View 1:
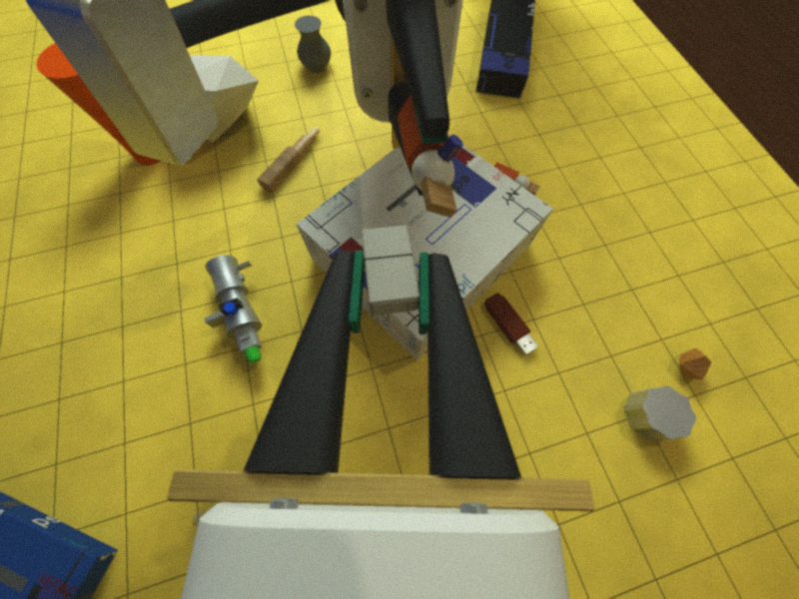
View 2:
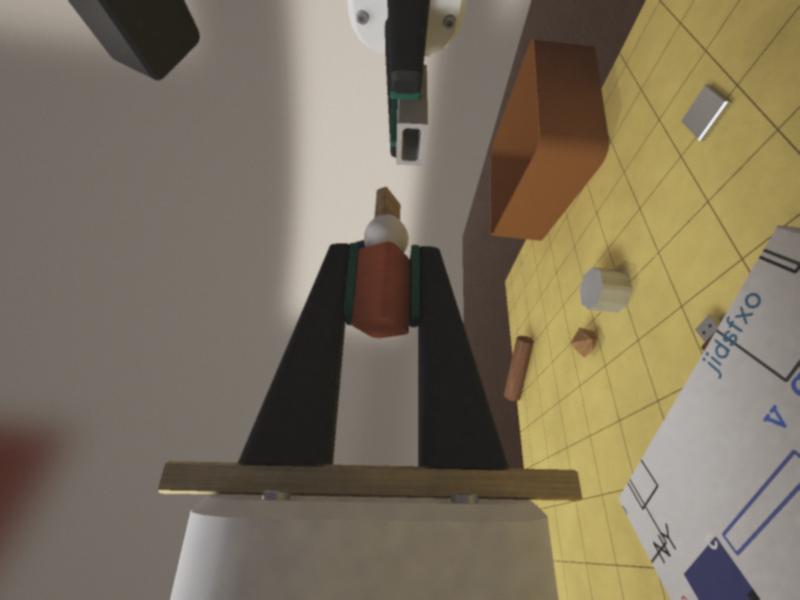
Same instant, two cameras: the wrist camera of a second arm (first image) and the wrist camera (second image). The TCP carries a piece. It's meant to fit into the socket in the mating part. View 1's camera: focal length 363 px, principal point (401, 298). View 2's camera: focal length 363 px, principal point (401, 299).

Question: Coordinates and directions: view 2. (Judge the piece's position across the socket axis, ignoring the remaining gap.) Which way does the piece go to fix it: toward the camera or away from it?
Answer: Toward the camera, 18.2 mm.

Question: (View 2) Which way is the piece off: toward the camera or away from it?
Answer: Away from the camera, 18.2 mm.

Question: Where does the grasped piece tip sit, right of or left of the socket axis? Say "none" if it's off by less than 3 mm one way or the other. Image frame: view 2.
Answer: left

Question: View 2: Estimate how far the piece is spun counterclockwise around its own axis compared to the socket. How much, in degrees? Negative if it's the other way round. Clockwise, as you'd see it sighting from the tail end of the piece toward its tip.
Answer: 29.9

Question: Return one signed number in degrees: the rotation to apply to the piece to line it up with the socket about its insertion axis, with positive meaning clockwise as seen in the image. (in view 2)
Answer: 29.9

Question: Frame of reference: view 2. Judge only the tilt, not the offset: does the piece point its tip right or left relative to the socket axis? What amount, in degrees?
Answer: 0.9° right

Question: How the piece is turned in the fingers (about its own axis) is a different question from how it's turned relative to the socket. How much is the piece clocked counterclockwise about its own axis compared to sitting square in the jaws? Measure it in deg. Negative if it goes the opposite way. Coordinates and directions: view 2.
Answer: 29.9
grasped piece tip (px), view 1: (442, 210)
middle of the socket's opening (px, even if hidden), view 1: (384, 235)
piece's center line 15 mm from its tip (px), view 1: (433, 174)
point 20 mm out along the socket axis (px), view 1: (377, 187)
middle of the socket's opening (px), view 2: (411, 145)
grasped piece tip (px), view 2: (389, 197)
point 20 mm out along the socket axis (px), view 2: (410, 203)
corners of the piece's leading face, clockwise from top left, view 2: (376, 189), (386, 185), (401, 204), (391, 207)
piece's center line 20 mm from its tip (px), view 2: (385, 250)
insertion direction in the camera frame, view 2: [0.02, -0.90, 0.43]
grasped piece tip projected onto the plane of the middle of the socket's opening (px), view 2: (389, 190)
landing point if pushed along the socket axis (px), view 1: (443, 217)
